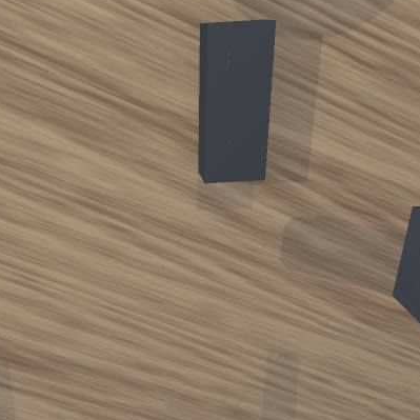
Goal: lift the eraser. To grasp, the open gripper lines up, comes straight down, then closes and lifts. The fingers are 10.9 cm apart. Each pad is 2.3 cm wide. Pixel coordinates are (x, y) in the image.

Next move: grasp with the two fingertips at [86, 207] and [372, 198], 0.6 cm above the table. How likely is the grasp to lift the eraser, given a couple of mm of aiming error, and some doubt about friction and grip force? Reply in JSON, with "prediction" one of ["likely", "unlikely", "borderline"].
{"prediction": "borderline"}
